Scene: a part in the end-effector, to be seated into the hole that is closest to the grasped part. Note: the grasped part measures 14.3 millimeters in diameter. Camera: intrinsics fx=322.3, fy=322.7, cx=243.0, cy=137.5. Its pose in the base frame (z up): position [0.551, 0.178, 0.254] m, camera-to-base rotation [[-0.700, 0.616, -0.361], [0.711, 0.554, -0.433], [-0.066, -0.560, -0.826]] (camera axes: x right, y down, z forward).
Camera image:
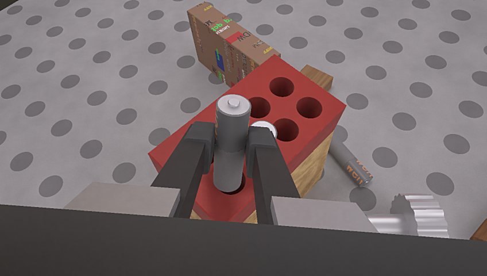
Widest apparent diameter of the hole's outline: 30 px
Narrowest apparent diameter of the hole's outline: 28 px
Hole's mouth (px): (230, 180)
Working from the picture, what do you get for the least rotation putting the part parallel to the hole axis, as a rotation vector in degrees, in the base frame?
[-8, 14, -2]
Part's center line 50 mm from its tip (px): (233, 104)
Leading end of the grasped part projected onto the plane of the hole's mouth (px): (227, 182)
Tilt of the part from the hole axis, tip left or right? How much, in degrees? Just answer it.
Left, 5°
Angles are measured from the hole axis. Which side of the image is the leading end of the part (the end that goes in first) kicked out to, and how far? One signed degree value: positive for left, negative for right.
5°
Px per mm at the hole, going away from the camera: 1.8
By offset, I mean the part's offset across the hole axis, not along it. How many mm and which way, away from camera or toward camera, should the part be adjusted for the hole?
0.9 mm away from the camera.
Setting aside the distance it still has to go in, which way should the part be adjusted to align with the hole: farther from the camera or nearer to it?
Farther
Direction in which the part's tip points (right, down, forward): [-0.09, 0.71, 0.70]
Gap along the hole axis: 2.0 mm
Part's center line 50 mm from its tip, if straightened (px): (223, 131)
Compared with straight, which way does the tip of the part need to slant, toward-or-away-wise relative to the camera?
Away from the camera
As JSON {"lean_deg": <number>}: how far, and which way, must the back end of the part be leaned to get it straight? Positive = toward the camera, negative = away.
{"lean_deg": 16}
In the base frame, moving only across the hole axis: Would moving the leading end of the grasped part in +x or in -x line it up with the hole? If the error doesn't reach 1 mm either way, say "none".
-x
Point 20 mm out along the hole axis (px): (230, 164)
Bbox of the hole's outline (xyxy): [215, 166, 245, 194]
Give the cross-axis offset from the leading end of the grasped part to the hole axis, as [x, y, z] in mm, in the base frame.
[-2.0, 0.6, -0.1]
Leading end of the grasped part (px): (227, 180)
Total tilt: 16°
